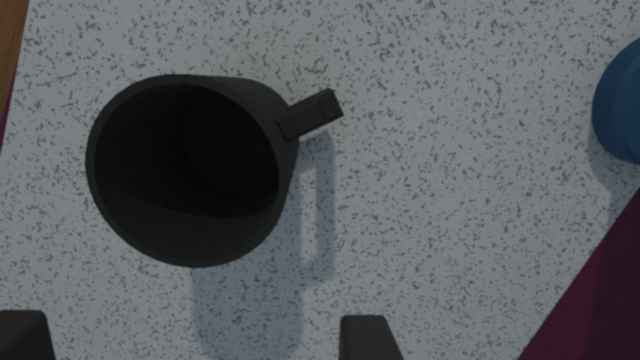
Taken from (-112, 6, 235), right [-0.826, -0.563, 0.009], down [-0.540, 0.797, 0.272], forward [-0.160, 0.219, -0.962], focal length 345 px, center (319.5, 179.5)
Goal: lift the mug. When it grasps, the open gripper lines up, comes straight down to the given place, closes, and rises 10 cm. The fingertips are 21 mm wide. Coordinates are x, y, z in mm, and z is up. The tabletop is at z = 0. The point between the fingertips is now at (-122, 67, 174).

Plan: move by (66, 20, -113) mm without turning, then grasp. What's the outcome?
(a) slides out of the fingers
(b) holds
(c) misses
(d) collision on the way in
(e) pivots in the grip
b

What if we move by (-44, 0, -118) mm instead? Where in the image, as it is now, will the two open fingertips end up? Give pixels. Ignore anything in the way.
(282, 230) and (389, 232)

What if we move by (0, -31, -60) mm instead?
(211, 167) and (377, 170)

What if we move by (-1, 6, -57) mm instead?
(160, 249) and (321, 252)

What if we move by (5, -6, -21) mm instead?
(103, 266) and (330, 270)
